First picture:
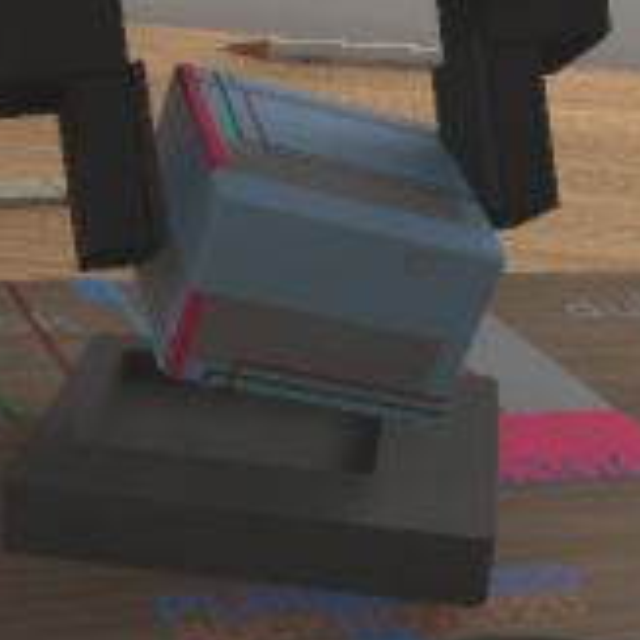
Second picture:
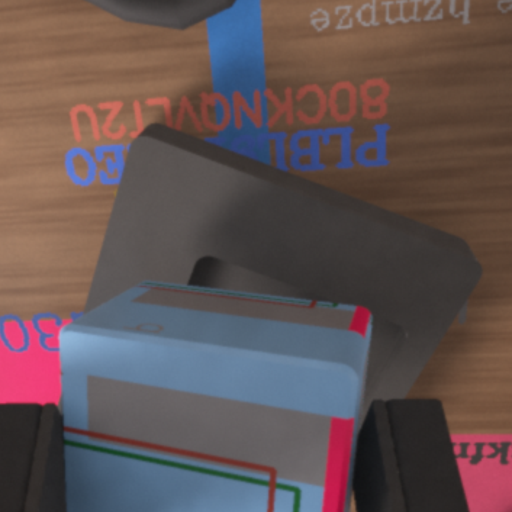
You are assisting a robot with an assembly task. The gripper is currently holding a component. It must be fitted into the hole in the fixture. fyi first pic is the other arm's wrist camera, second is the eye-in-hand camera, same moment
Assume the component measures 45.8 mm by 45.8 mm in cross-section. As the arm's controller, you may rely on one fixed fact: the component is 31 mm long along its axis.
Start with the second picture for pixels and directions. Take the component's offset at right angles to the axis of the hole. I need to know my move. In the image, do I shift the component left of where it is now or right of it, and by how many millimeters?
Right of it, 4 mm
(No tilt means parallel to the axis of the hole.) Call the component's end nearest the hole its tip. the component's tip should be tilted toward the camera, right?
yes
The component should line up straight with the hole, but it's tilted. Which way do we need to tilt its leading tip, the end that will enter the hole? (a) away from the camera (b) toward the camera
b
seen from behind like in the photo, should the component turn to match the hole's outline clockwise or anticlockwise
clockwise
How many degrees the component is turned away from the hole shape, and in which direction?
19° counterclockwise
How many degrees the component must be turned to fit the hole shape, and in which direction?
19° clockwise
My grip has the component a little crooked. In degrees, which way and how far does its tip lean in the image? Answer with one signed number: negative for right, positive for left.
-12°
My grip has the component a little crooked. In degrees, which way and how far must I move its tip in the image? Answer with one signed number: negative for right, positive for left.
12°
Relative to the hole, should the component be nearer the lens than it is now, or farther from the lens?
Farther
